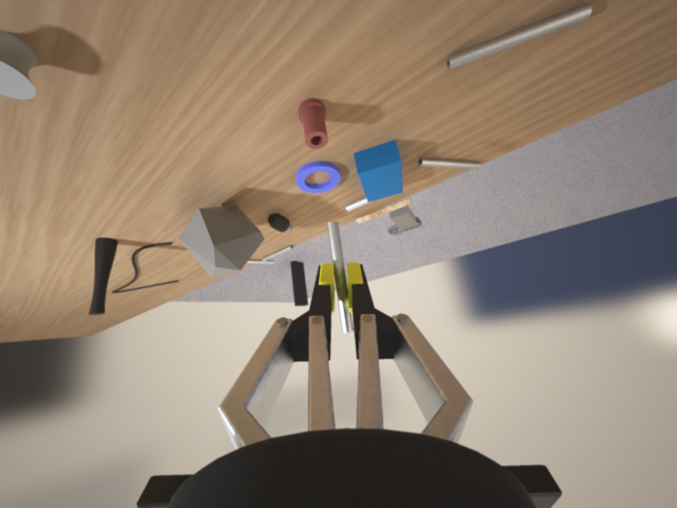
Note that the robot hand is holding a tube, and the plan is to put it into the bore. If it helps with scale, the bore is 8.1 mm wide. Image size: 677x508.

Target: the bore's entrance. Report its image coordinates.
[316, 140]

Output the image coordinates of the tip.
[332, 222]

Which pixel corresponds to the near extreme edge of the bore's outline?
[316, 136]

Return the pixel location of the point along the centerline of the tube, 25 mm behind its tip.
[337, 261]

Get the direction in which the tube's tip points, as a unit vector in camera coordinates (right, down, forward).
[-0.14, -0.99, 0.04]

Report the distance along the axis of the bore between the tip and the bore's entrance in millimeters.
51 mm

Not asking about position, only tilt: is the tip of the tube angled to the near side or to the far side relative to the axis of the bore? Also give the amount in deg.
16° to the near side

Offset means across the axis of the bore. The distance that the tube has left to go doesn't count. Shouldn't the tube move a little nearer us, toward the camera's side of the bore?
Yes

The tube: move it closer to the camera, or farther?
Closer
